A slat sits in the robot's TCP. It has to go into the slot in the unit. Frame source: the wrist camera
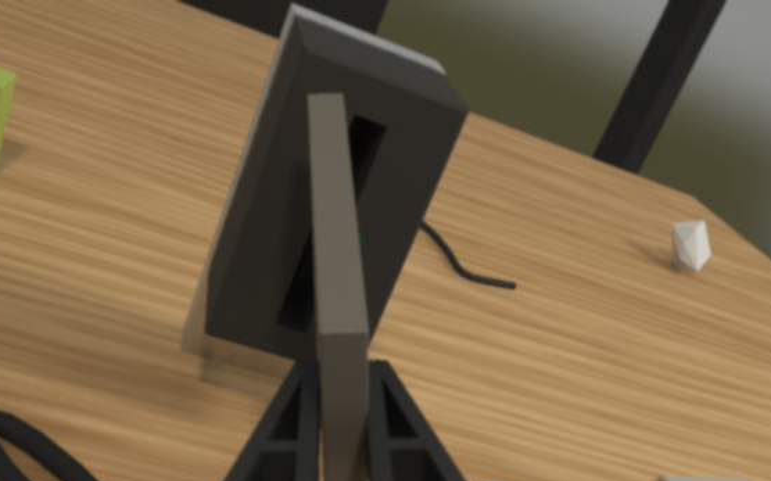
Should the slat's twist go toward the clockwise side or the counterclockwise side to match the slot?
clockwise

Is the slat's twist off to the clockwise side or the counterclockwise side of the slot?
counterclockwise

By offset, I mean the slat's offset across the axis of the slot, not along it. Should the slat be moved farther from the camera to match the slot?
Yes

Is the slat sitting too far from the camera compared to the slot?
No

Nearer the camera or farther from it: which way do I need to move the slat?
Farther from it.

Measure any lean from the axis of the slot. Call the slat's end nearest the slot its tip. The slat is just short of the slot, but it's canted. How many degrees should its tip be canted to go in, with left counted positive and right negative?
+4°

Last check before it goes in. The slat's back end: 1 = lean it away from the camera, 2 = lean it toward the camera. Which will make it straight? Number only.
2

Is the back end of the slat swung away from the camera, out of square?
Yes
